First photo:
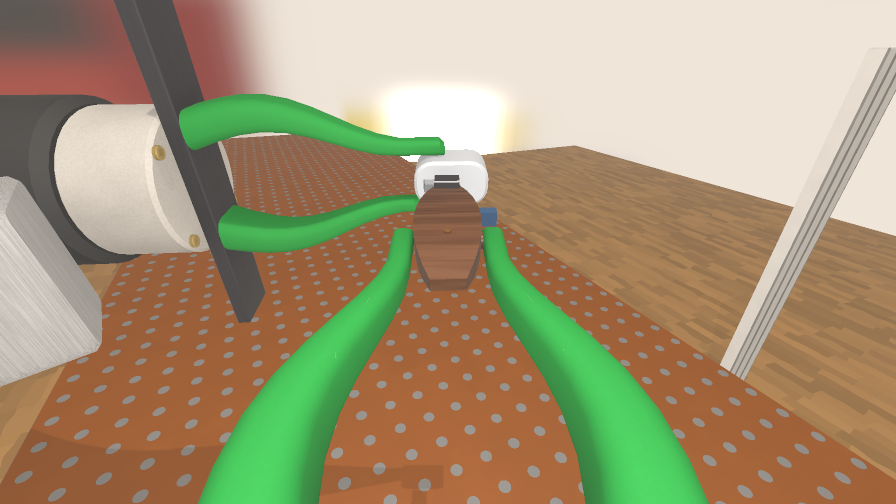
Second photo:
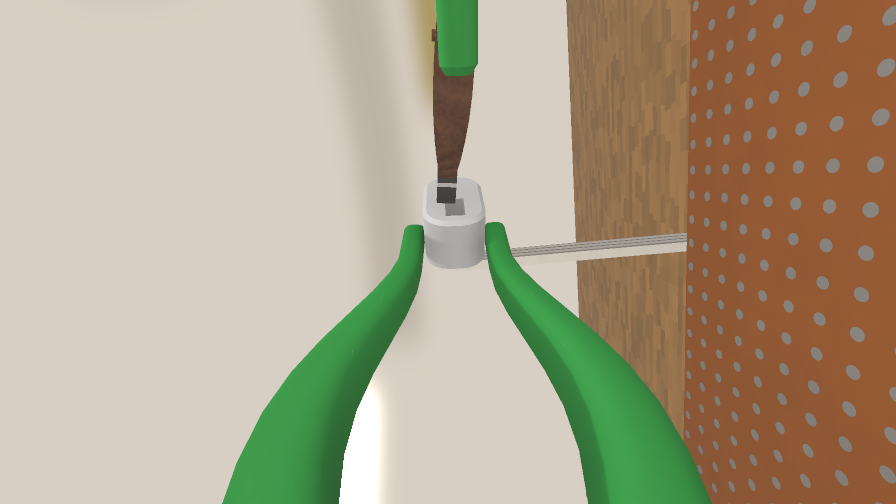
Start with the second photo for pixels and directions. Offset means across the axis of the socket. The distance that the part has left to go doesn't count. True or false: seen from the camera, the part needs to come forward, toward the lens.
True

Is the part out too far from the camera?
Yes

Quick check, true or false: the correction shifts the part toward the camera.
True

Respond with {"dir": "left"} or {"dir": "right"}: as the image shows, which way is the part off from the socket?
{"dir": "left"}

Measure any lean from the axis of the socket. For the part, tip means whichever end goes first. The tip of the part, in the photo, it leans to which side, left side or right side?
left

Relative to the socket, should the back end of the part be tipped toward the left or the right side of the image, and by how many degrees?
Toward the left side, 5 degrees

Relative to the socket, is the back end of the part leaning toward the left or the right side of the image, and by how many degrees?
Toward the right side, 5 degrees
